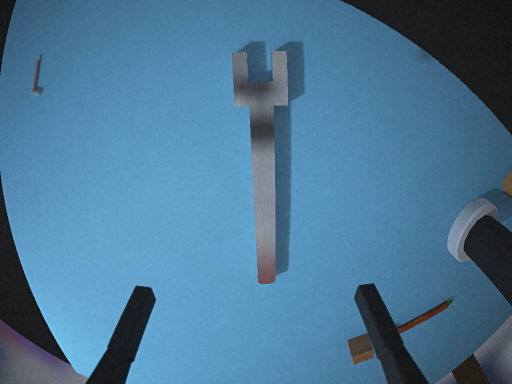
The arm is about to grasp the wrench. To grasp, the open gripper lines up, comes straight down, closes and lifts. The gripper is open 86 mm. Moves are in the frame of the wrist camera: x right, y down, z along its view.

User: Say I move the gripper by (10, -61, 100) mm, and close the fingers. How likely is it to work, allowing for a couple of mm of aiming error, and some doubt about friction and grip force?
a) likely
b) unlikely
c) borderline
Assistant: c

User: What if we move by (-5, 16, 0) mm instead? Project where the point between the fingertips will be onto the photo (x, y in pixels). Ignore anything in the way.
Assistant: (242, 331)

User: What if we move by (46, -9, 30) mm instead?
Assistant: (340, 254)

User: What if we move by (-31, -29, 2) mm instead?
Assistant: (178, 226)

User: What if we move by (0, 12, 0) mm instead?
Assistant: (255, 323)
